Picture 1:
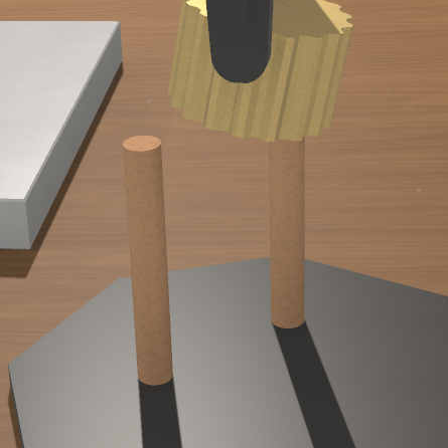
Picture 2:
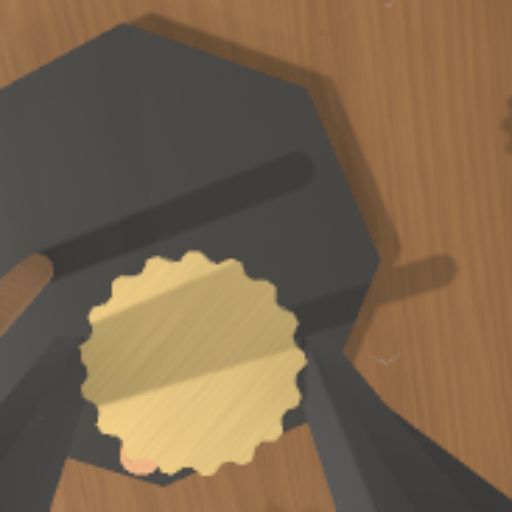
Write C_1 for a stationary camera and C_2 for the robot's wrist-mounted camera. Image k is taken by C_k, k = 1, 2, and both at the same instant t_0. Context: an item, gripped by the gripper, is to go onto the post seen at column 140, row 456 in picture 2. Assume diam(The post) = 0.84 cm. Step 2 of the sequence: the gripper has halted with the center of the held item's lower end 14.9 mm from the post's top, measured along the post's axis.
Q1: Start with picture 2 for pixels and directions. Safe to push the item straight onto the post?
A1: No. Swing the item's rear end 3.9° to the right and 10.3° away from the viewer, pivoting on its leading end. Move the item 8.8 mm to the left and 27.2 mm away from the viewer. Then slide it straight on.

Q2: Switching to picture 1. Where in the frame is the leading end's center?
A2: [249, 106]

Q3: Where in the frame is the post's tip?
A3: [141, 143]

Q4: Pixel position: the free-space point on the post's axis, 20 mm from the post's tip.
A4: [136, 57]

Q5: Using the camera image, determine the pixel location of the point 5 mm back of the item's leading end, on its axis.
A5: [253, 83]

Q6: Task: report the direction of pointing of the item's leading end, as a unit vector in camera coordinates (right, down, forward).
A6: [-0.14, 0.89, 0.44]

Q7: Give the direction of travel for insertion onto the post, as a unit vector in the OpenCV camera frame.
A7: [0.06, 0.89, 0.44]

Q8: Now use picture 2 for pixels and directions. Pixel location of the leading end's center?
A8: [197, 351]

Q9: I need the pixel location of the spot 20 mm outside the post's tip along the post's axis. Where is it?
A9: [133, 502]

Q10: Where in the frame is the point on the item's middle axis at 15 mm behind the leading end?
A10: [193, 361]

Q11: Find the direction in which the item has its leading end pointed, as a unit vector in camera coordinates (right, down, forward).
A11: [0.05, -0.13, 0.99]

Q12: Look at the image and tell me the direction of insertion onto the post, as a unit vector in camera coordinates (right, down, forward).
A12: [0.00, -0.31, 0.95]

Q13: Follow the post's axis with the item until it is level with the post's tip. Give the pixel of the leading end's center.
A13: [197, 329]

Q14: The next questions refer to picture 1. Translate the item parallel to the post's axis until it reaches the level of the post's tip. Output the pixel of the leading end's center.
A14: [250, 173]
